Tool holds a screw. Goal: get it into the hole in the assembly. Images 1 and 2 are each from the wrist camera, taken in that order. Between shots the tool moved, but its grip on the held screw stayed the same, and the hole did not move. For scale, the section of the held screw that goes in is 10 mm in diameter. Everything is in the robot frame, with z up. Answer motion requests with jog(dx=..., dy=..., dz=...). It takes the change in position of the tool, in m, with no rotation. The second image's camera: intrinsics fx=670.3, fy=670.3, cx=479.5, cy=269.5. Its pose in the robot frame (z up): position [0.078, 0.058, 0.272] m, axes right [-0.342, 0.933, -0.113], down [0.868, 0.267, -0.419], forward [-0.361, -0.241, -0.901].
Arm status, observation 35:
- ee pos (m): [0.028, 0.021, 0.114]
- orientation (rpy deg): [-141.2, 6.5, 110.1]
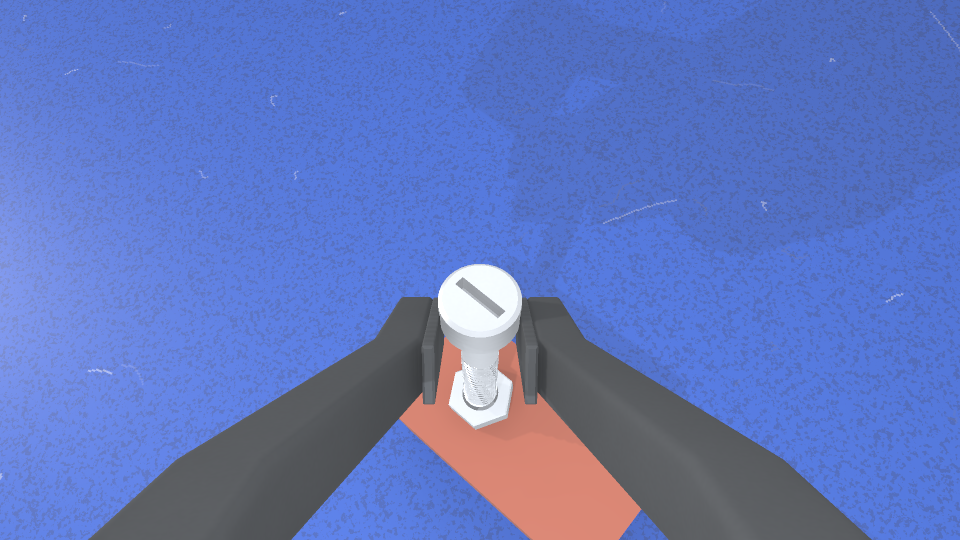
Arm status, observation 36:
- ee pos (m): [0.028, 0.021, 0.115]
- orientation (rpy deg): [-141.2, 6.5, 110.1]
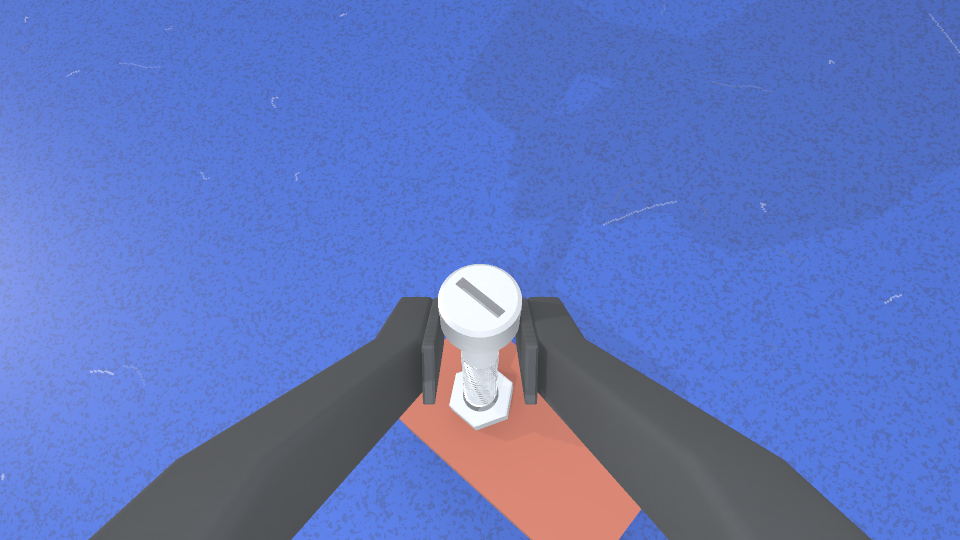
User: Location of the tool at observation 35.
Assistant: [0.028, 0.021, 0.114]

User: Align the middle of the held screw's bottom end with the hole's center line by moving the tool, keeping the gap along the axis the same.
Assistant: jog(dx=0.000, dy=0.000, dz=0.000)
